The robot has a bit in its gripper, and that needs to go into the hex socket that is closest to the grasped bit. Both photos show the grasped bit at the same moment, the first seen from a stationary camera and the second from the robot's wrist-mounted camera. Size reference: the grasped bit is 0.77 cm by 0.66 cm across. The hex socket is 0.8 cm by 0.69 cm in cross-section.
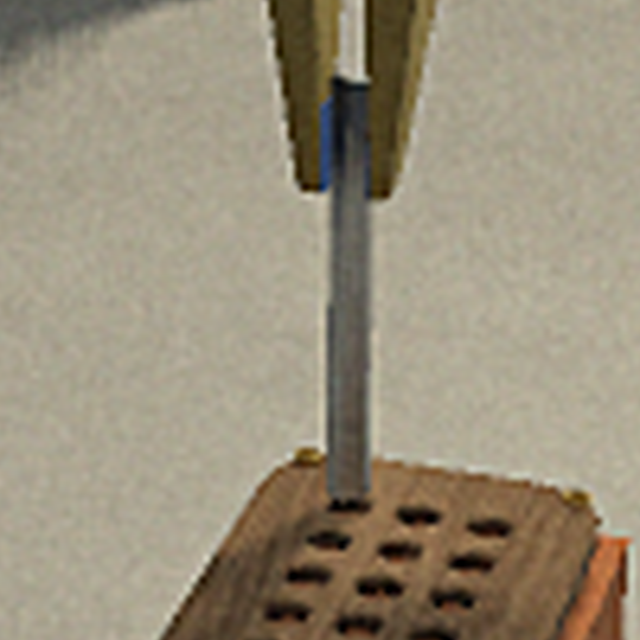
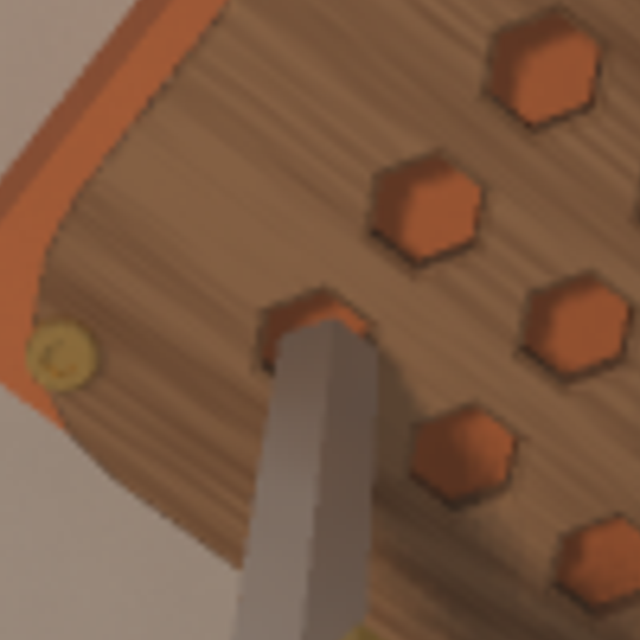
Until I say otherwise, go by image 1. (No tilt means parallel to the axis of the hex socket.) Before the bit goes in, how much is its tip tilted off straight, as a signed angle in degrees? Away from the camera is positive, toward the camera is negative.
-3°
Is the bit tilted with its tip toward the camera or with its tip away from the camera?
It's tilted 3° with its tip toward the camera.
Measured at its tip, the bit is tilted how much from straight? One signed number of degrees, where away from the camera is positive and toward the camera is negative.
-3°
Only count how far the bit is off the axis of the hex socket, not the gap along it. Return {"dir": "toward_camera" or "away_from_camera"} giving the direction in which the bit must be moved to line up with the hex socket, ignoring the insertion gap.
{"dir": "away_from_camera"}
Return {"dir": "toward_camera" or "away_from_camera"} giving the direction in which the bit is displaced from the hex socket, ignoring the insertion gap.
{"dir": "toward_camera"}
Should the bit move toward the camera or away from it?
away
